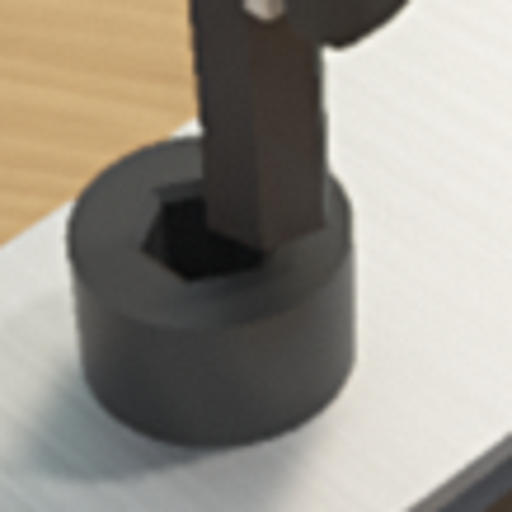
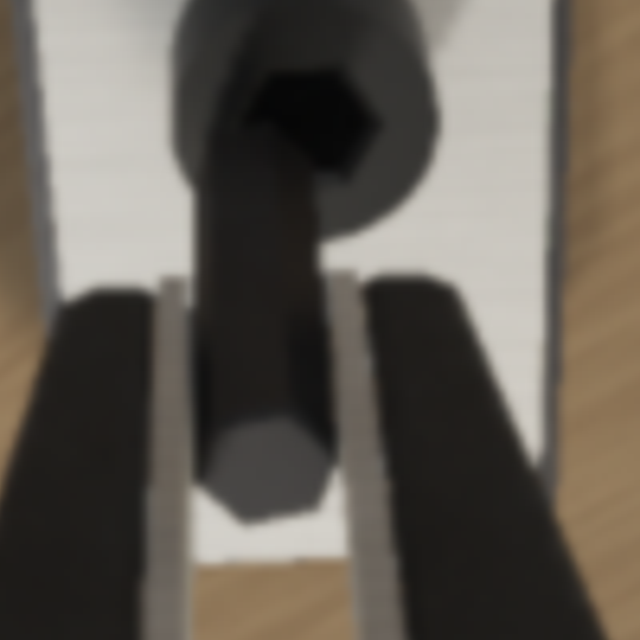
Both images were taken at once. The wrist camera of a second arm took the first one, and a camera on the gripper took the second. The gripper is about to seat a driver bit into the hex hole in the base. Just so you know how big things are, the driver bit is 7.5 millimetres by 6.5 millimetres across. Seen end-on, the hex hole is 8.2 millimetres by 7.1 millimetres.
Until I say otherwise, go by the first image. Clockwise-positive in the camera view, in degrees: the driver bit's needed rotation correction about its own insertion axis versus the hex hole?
11°
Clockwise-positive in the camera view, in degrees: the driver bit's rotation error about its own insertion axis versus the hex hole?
-11°
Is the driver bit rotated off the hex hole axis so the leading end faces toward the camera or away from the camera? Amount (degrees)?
0 degrees
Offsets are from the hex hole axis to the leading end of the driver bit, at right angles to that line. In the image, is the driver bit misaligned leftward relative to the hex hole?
No
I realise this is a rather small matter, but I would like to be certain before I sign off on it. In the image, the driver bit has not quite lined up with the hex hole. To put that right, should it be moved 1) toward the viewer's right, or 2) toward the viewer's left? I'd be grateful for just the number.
2
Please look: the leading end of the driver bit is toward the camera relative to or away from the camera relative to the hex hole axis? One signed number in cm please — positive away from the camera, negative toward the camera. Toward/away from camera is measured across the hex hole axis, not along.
-0.1
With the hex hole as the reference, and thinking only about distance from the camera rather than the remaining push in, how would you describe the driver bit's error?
Closer to the camera than the target
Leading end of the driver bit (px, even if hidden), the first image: (269, 210)
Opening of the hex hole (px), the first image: (208, 227)
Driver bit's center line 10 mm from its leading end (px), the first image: (260, 75)
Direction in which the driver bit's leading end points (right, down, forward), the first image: [0.19, 0.69, 0.70]
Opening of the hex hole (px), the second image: (305, 127)
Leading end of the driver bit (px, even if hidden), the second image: (251, 172)
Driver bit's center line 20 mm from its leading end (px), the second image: (260, 345)
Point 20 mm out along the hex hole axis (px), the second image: (321, 296)
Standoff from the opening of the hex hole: 0.2 cm
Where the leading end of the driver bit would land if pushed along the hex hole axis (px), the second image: (251, 154)
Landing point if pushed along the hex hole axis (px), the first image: (271, 239)
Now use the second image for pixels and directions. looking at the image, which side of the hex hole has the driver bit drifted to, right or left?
left
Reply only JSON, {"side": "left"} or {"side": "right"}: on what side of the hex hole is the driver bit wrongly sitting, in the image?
{"side": "left"}
